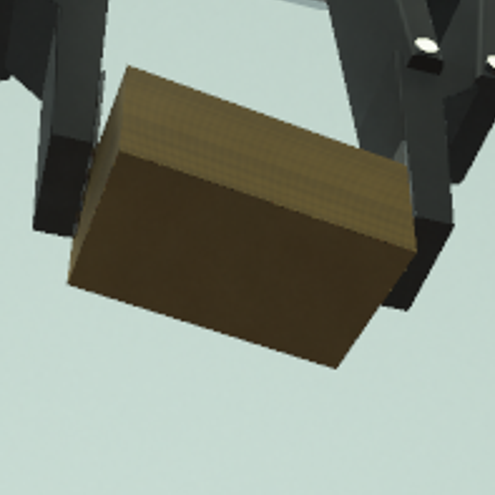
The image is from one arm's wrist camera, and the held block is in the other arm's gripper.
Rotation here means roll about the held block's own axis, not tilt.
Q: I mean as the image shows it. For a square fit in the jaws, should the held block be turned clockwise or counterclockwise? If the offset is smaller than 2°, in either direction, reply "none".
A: counterclockwise

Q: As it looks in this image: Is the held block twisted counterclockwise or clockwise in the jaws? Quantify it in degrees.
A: clockwise, 7°

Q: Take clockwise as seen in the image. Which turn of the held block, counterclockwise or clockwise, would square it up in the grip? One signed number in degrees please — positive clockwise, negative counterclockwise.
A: -7
